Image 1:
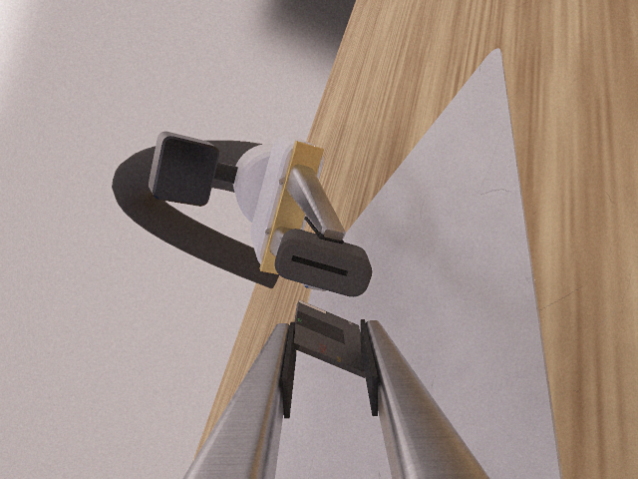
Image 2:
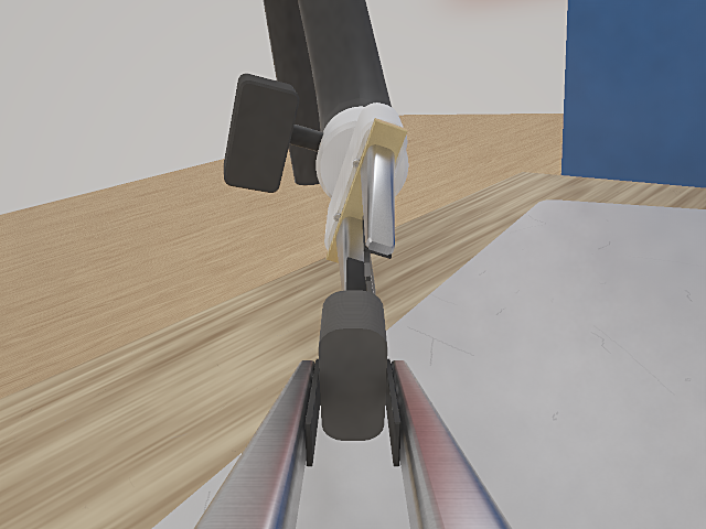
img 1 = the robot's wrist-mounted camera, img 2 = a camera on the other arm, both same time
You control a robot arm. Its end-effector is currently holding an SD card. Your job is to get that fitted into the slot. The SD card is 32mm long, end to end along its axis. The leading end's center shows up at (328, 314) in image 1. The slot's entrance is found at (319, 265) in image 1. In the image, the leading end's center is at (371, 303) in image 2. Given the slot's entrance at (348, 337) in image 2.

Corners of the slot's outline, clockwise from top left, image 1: (292, 255), (348, 271), (346, 276), (291, 260)
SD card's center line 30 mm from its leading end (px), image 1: (329, 357)
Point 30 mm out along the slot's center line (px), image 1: (319, 292)
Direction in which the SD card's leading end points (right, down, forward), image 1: [0.00, -0.25, 0.97]
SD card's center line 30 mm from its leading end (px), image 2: (369, 264)
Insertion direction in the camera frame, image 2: [0.00, 0.48, -0.88]
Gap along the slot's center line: 28 mm
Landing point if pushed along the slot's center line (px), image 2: (374, 351)
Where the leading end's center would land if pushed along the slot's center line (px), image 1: (327, 287)

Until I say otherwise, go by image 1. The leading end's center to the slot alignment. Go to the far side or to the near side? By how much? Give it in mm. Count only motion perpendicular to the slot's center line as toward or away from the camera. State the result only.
Near side, 10 mm

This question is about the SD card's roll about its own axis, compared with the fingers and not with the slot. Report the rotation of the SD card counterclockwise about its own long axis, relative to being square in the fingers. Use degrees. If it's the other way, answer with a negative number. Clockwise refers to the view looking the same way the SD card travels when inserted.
-26.8

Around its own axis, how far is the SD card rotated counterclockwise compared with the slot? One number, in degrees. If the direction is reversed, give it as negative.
-8.2
